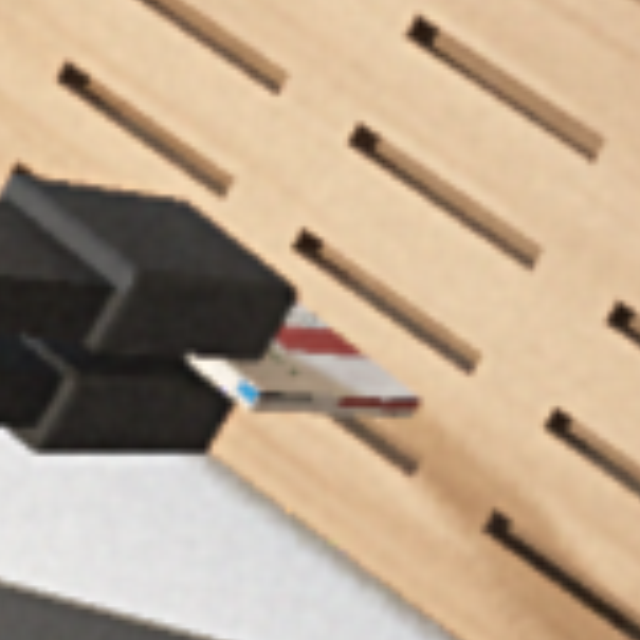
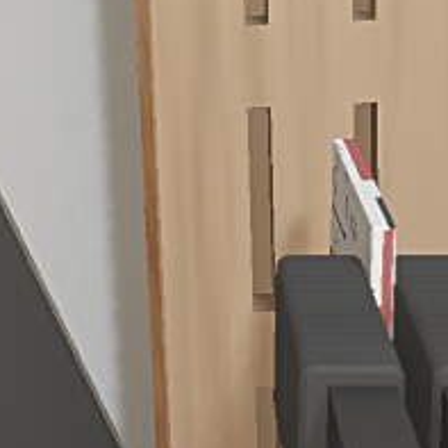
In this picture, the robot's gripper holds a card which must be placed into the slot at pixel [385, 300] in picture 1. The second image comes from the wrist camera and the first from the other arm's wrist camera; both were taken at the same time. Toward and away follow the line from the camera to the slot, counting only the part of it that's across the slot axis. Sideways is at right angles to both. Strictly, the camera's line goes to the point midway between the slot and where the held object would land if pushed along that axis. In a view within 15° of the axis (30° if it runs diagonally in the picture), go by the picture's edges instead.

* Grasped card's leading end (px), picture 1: (330, 339)
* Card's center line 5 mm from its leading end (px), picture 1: (305, 336)
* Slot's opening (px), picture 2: (366, 206)
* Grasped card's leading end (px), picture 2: (339, 244)
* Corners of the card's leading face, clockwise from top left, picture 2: (333, 138), (352, 138), (346, 346), (327, 347)
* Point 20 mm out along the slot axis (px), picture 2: (390, 263)
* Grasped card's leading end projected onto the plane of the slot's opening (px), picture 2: (330, 218)
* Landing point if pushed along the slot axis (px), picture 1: (374, 342)
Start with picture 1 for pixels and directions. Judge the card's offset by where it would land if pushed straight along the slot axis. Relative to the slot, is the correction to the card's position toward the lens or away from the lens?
Toward the lens
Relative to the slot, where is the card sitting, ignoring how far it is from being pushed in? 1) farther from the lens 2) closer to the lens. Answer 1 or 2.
1
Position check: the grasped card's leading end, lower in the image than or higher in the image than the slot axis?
Lower
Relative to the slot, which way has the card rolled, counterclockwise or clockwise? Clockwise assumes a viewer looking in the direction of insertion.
Clockwise
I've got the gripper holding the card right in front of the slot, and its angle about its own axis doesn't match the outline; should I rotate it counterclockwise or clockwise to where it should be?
Rotate it 2° counterclockwise.
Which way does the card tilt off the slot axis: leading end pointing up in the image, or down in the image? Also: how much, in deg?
0 degrees
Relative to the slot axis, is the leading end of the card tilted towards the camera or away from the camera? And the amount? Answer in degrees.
0 degrees
